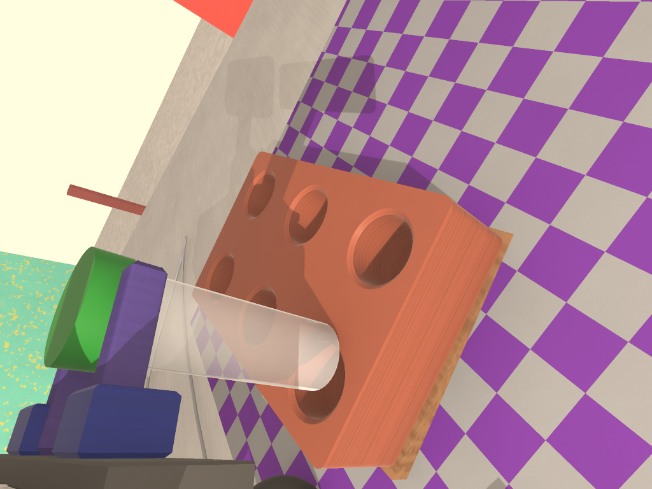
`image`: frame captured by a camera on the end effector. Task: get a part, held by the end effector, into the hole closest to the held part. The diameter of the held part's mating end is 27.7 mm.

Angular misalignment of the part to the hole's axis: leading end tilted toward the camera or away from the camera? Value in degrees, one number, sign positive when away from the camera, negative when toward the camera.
0
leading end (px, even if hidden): (317, 356)
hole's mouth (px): (314, 377)
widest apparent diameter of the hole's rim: 79 px
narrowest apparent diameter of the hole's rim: 50 px
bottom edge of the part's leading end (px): (311, 387)
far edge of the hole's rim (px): (291, 372)
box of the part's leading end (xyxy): [298, 326, 338, 387]
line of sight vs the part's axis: 48 deg
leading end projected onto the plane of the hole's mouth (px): (319, 356)
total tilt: 0 deg
